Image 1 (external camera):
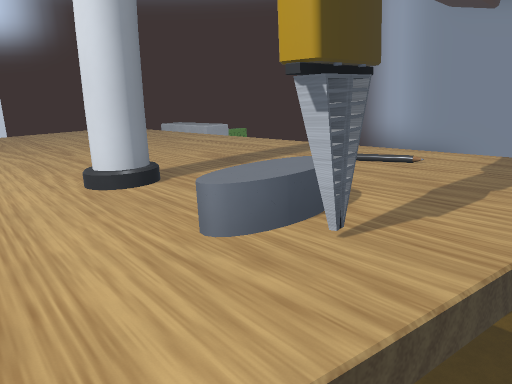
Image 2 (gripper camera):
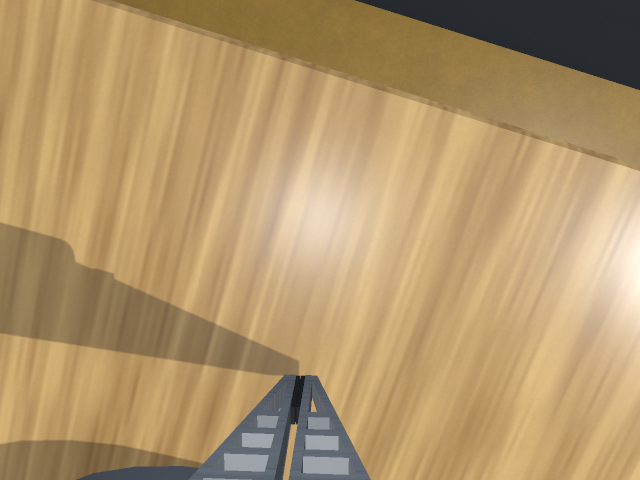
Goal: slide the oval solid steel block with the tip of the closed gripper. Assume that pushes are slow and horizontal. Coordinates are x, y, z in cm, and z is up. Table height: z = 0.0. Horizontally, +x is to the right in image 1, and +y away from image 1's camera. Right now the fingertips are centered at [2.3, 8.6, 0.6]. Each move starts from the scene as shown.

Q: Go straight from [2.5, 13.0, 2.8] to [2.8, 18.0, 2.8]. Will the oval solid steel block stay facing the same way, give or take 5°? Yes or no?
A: No

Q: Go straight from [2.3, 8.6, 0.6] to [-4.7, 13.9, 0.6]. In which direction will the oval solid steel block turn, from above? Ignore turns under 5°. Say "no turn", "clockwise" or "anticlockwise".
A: clockwise

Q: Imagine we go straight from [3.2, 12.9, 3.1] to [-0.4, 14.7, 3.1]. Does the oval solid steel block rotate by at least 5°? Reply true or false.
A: false

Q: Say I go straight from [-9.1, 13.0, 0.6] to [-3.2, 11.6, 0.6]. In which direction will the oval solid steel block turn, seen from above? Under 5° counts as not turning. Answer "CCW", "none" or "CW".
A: CCW

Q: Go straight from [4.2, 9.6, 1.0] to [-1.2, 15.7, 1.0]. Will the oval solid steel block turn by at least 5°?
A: Yes

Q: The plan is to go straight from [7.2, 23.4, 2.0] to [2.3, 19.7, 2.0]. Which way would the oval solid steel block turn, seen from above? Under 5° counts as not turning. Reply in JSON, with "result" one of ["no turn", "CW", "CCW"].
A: {"result": "no turn"}

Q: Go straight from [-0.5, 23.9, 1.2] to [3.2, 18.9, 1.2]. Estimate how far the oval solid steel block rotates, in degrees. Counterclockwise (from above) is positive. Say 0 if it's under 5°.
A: -24

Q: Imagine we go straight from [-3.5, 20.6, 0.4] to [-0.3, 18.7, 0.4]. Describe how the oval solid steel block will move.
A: It slides, and turns clockwise by about 20° (seen from above).

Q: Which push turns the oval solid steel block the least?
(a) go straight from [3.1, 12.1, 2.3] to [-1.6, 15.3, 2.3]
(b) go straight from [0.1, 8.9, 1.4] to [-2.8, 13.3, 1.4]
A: (a)
